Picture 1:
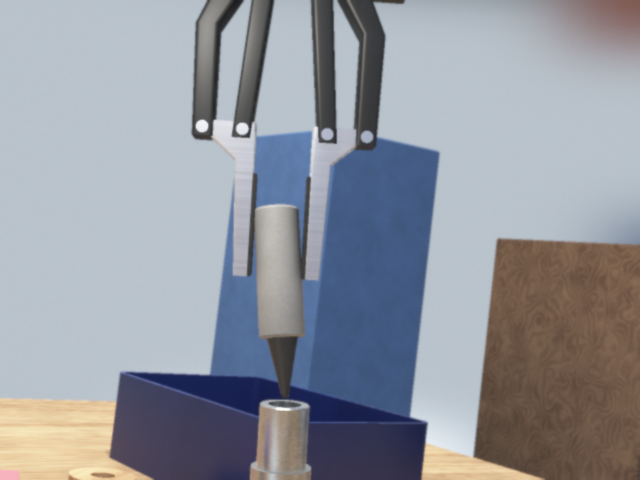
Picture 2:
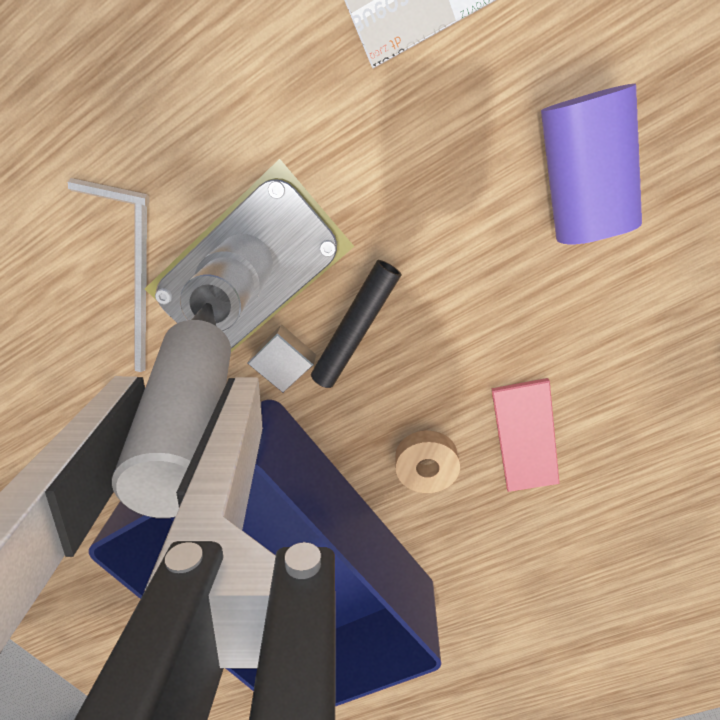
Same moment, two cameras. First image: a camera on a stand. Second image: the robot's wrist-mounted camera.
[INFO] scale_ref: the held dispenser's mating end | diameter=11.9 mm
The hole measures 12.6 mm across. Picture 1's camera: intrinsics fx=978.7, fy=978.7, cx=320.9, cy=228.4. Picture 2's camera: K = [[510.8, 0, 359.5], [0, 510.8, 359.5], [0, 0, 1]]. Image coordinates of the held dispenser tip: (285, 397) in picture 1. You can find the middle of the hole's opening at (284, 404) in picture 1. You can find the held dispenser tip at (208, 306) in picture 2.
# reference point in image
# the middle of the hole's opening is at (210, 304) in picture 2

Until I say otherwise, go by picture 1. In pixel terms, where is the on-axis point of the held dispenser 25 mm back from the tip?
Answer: (282, 331)
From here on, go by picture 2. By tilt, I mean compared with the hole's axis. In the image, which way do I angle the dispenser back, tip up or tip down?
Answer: Tip down
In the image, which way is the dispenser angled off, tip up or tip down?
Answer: Tip up
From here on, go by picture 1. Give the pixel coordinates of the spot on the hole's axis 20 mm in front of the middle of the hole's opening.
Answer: (288, 351)
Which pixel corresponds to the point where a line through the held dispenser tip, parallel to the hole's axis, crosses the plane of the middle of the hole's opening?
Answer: (284, 404)
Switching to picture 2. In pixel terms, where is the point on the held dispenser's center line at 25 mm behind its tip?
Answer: (196, 351)
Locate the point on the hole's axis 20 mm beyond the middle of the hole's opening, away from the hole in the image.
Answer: (191, 327)
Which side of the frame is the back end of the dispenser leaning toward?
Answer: Right
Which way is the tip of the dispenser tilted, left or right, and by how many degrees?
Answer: Left, 6.0 degrees
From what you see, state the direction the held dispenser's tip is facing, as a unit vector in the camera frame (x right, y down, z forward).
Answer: [-0.12, -0.56, 0.82]
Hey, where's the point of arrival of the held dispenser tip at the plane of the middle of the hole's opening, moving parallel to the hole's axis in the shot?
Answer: (210, 303)
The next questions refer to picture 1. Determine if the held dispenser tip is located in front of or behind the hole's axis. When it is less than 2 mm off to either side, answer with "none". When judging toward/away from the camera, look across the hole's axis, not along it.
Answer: none
